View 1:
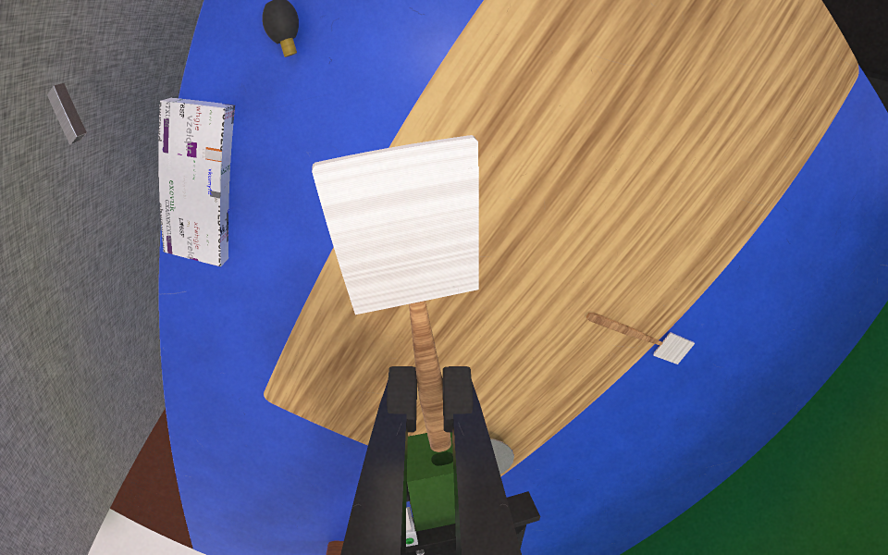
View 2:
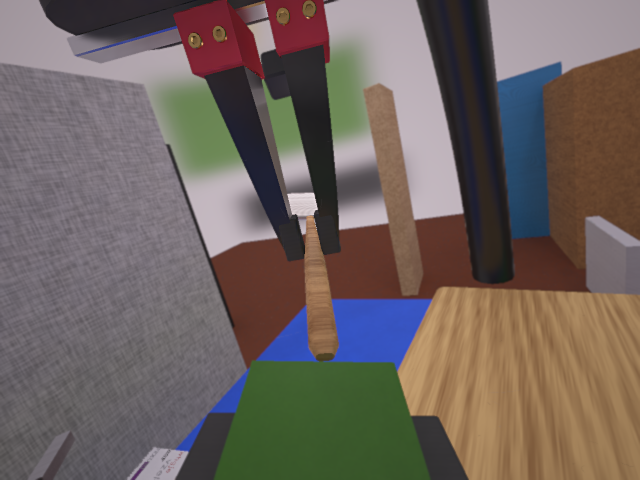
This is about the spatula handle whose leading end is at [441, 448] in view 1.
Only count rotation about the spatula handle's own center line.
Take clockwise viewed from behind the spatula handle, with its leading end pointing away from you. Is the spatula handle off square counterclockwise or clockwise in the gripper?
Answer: counterclockwise
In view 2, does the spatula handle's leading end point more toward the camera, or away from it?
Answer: toward
